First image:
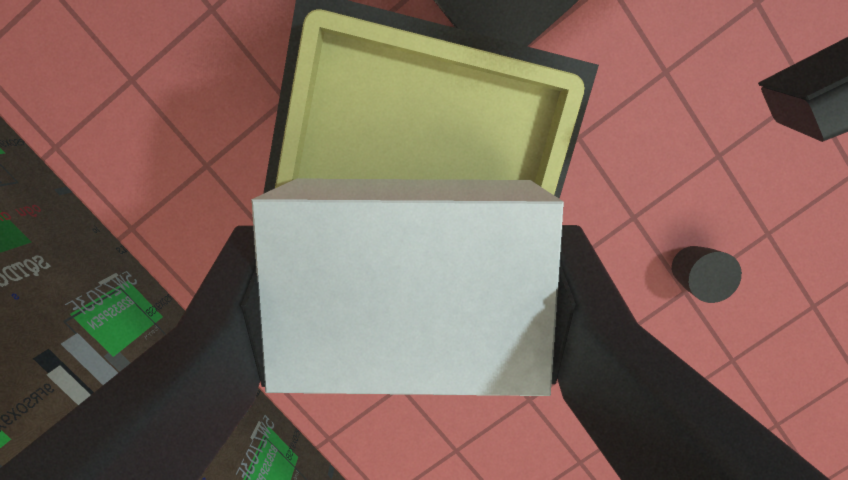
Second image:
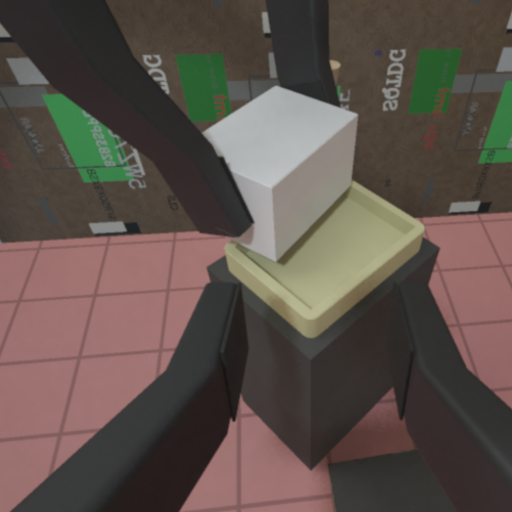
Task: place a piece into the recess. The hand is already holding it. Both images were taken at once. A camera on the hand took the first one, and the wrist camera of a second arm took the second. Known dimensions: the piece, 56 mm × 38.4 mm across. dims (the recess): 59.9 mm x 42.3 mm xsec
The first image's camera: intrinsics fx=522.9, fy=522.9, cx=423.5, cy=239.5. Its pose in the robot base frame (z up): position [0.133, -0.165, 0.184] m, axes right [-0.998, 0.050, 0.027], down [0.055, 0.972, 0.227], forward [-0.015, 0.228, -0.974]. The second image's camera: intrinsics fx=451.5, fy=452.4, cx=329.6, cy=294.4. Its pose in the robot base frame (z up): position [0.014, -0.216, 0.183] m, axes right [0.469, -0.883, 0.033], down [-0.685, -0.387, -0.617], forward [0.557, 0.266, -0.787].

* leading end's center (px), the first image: (413, 256)
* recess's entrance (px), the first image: (425, 148)
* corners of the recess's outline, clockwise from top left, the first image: (319, 26), (569, 89), (521, 257), (287, 205)
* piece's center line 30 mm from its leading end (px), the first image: (407, 296)
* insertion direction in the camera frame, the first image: [-0.03, -0.23, 0.97]
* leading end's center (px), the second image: (277, 203)
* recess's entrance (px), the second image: (327, 236)
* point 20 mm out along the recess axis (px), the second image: (329, 196)
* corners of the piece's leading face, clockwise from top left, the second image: (195, 223), (278, 156), (350, 186), (275, 262)
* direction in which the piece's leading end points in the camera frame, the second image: [-0.05, 0.64, 0.76]
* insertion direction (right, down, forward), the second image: [-0.03, 0.62, 0.79]
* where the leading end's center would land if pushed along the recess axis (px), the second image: (277, 207)
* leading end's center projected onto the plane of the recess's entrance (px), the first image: (413, 254)
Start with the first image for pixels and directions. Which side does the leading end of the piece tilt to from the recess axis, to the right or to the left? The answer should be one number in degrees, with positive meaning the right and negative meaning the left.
2.4
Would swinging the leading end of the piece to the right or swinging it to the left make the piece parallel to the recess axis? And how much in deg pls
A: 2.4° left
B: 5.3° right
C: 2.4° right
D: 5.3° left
A
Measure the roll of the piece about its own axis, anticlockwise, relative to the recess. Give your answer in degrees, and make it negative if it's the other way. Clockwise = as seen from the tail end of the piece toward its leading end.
13.0
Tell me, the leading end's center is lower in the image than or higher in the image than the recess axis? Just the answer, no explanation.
lower
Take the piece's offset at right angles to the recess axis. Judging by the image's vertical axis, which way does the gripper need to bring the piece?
Up
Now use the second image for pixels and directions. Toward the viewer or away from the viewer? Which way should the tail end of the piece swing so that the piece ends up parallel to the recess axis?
toward
